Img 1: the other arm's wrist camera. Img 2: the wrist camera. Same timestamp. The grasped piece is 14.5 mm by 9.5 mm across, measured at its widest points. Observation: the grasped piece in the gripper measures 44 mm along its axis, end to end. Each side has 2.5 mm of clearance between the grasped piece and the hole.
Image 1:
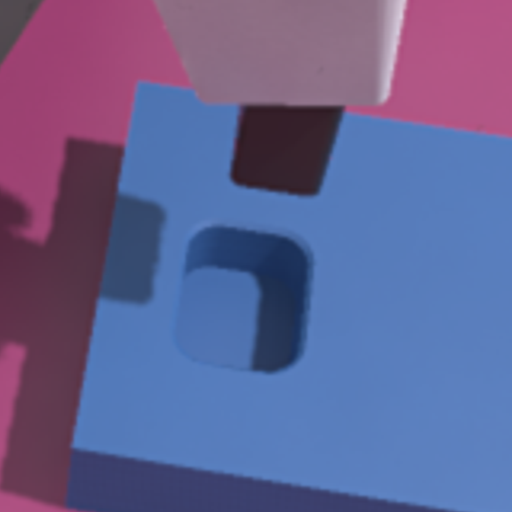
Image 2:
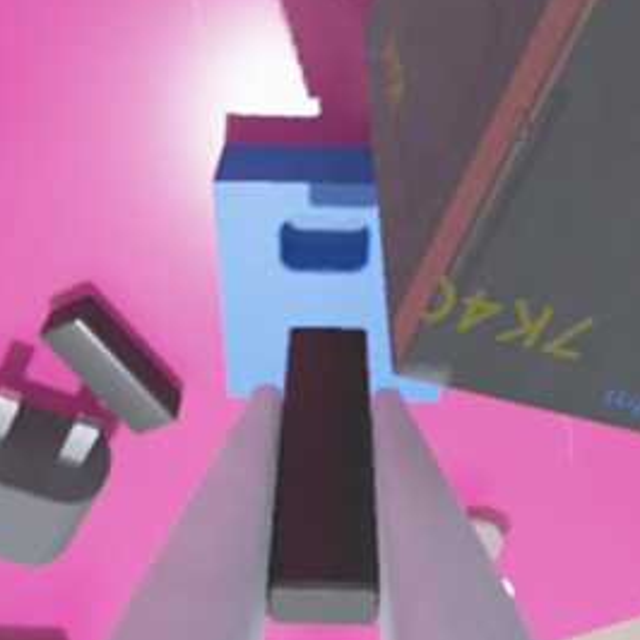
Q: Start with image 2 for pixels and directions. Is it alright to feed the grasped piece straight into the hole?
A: Yes. It's lined up and straight, so push it straight in.
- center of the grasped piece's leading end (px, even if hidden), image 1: (280, 140)
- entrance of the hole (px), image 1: (243, 294)
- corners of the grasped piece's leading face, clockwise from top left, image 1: (247, 85), (325, 97), (314, 197), (233, 184)
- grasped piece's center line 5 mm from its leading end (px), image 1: (287, 109)
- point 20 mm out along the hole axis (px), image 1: (269, 192)
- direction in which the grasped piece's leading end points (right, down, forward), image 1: [-0.03, 0.49, 0.87]
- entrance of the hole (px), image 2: (324, 246)
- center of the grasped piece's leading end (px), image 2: (327, 342)
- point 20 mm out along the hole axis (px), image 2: (322, 313)
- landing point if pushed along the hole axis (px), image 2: (329, 246)
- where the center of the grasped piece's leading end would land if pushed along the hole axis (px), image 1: (242, 286)
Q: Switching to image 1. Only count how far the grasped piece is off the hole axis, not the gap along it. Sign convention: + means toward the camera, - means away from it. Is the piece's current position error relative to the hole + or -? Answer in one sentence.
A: The error is -.
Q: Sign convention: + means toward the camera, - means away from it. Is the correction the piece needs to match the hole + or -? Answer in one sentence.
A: The correction is +.
